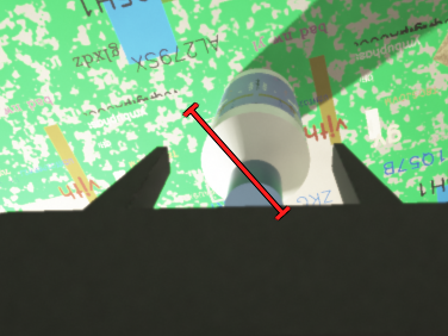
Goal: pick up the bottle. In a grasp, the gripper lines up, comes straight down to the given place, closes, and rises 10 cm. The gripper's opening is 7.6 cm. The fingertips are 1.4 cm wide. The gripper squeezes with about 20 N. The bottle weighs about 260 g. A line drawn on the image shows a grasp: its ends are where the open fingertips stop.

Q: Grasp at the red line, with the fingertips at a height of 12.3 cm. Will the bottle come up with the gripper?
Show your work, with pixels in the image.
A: Open fingertips: (190, 109) and (282, 213)
Way in: clear.
The fingers overlap it by 2.2 cm from their tips.
Width at the pads: 2.9 cm
Once gripped, the pads press on it head-on.
Weight: about 260 g
Center of mass: (257, 133), 0.0 cm horizontally from the middle of where it's gripped
The pads can hold that.
Answer: Yes
